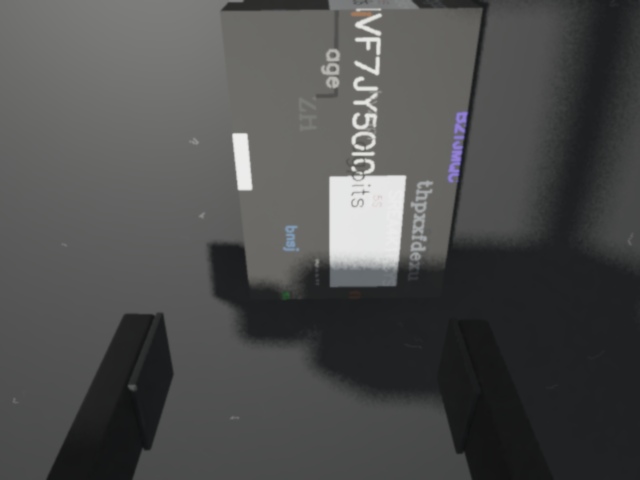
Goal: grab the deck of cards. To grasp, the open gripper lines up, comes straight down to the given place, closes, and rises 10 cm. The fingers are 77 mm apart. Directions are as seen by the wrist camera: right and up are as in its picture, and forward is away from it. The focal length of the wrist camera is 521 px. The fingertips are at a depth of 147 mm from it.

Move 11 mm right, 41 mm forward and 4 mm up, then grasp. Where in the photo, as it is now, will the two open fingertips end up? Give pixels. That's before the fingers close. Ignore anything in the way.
(232, 309) and (446, 312)

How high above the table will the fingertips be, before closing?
10 mm

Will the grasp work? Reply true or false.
false

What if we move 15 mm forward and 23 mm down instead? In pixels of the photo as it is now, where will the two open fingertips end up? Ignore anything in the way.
(183, 410) and (431, 413)

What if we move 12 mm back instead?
(155, 353) and (453, 358)

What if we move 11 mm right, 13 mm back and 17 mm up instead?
(196, 288) and (495, 293)

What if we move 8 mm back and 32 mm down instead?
(160, 470) and (449, 473)

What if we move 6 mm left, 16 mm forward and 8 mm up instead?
(163, 307) and (410, 311)

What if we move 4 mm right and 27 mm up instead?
(183, 248) and (456, 254)
